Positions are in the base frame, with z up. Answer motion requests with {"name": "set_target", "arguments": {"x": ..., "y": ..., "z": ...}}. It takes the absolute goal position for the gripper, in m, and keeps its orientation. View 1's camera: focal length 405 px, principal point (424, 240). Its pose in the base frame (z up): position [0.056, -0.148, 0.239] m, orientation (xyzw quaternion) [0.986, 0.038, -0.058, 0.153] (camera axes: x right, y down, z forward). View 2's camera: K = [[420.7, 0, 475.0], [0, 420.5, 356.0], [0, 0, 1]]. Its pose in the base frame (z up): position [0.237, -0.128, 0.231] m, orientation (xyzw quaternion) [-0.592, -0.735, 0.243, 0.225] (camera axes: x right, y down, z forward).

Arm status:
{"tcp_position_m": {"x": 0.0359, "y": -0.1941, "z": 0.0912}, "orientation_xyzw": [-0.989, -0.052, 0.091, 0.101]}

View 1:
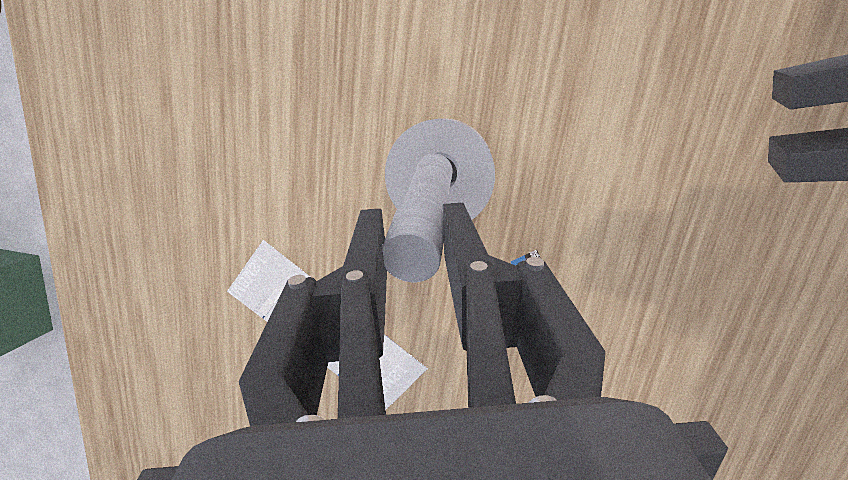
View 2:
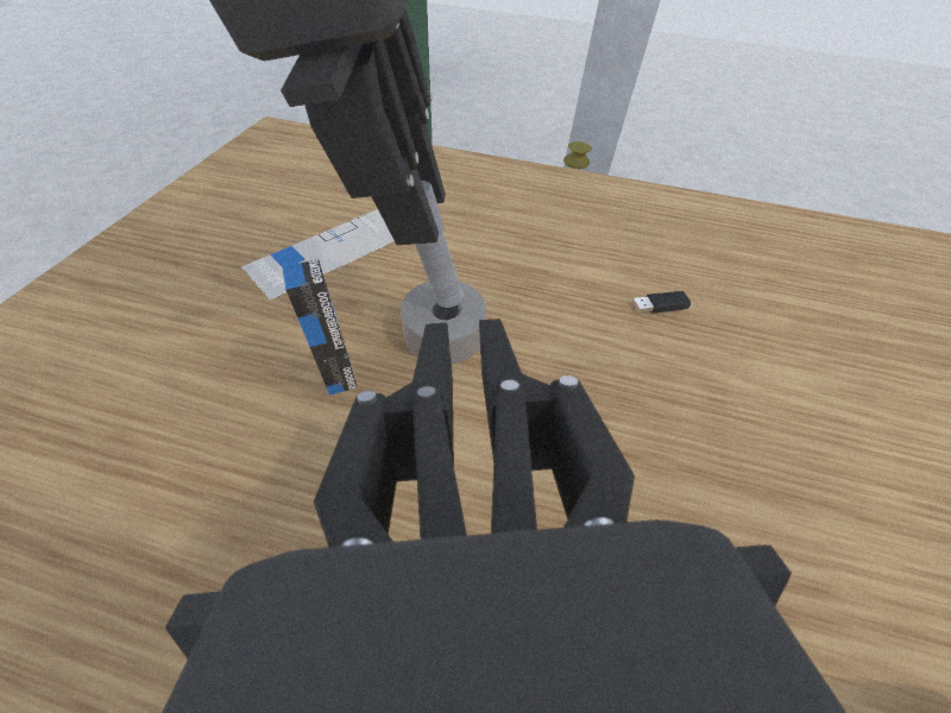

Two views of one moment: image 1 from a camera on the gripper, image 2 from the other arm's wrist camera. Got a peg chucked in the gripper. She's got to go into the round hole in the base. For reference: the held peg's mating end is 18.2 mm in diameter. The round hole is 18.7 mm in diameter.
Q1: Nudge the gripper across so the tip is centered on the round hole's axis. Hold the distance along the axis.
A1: {"name": "set_target", "arguments": {"x": 0.0377, "y": -0.1970, "z": 0.0912}}

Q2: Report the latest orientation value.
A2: [-0.989, -0.052, 0.091, 0.101]

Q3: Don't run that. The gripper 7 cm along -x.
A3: {"name": "set_target", "arguments": {"x": -0.0341, "y": -0.1941, "z": 0.0912}}
